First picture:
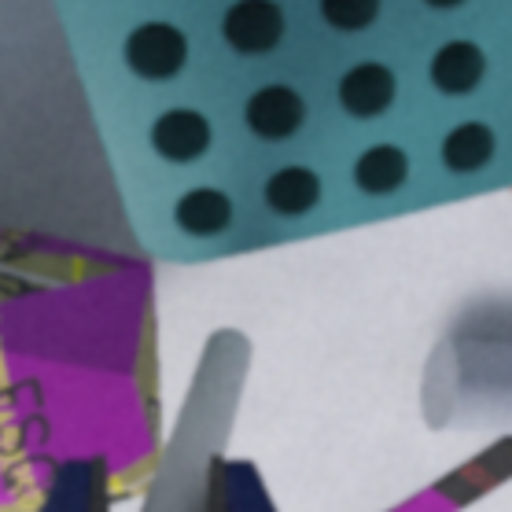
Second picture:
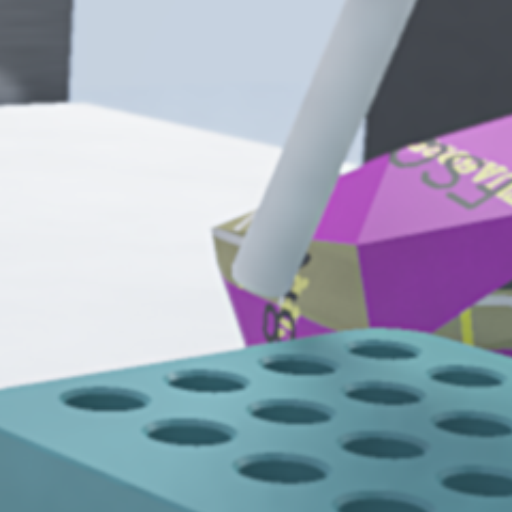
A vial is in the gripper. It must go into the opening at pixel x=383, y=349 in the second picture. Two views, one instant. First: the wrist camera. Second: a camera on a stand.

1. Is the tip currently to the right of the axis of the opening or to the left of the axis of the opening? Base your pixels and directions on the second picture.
left

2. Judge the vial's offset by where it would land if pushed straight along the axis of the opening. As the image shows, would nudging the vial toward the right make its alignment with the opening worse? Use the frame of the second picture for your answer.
No

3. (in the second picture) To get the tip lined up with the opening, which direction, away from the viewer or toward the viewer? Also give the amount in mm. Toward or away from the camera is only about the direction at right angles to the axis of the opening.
toward, 21.1 mm

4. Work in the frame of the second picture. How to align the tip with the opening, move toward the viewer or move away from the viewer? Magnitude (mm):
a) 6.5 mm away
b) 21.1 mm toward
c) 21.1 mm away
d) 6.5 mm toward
b

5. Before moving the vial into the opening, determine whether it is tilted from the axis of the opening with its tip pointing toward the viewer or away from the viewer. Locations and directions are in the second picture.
away

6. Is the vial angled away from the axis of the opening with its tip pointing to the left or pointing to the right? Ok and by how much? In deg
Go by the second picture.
left, 18 degrees

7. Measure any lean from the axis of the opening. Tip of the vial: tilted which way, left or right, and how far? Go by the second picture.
18° to the left

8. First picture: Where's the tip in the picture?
(229, 347)

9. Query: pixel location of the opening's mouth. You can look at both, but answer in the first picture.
(204, 213)

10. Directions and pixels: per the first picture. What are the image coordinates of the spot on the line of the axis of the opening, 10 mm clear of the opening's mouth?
(207, 249)

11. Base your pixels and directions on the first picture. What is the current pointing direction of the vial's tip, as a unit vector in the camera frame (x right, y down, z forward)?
[0.20, -0.14, 0.97]

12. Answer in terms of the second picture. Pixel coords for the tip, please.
(258, 283)

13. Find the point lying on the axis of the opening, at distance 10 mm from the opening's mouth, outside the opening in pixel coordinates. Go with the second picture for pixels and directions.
(388, 275)

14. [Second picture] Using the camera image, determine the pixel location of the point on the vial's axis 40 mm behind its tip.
(367, 28)

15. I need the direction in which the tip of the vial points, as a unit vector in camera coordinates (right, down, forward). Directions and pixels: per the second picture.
[-0.40, 0.87, 0.28]

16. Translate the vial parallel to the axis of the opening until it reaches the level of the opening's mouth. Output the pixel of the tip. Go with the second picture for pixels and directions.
(257, 304)

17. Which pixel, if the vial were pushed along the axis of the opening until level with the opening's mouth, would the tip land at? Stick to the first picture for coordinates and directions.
(228, 336)
